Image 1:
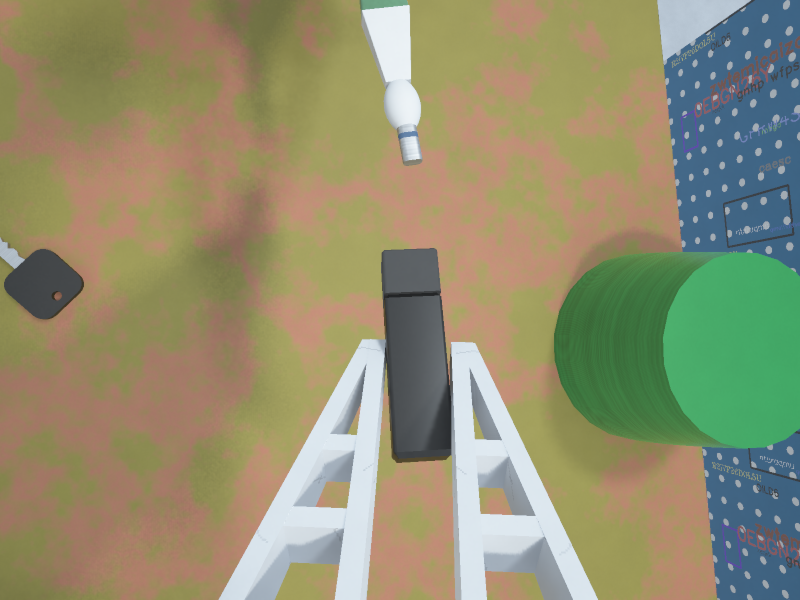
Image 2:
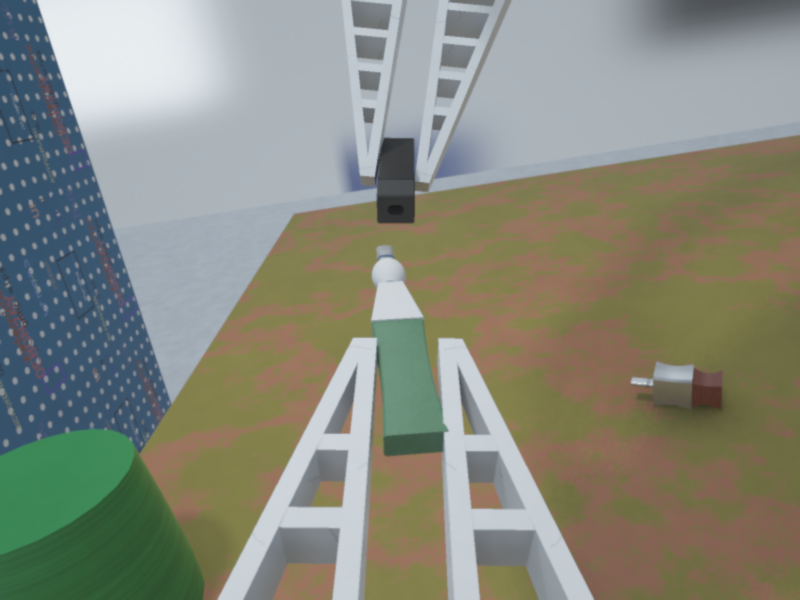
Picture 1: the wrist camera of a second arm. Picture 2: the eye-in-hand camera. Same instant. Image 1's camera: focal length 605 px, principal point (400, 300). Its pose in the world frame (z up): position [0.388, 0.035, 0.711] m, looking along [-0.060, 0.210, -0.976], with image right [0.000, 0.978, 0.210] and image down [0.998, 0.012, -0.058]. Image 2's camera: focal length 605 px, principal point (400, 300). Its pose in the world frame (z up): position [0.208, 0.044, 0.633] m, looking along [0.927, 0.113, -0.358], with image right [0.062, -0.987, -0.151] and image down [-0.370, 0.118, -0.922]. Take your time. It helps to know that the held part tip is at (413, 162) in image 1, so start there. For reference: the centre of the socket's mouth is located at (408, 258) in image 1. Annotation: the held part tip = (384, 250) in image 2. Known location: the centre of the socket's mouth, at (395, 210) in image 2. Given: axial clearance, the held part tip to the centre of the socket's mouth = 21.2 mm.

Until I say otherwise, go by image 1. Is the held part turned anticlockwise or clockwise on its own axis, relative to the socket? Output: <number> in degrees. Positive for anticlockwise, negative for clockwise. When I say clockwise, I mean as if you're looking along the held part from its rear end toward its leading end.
0
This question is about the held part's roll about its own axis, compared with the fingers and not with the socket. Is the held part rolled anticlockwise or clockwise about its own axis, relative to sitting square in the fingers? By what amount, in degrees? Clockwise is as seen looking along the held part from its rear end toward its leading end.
0 deg
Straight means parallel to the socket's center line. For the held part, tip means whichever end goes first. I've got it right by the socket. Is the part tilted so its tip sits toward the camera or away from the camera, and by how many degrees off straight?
Tip away from the camera, 8°
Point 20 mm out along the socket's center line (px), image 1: (401, 170)
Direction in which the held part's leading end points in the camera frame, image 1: [0.17, 0.96, -0.22]
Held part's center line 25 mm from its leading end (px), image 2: (393, 302)
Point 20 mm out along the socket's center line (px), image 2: (394, 250)
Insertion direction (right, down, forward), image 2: [0.01, -0.63, 0.78]
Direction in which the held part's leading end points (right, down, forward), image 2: [-0.10, -0.52, 0.85]
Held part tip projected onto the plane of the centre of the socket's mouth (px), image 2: (387, 207)
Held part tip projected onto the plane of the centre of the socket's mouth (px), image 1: (420, 255)
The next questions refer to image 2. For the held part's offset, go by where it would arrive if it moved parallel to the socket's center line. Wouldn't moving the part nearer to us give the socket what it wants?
No
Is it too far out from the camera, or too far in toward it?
Too far in toward the camera, 1 mm.
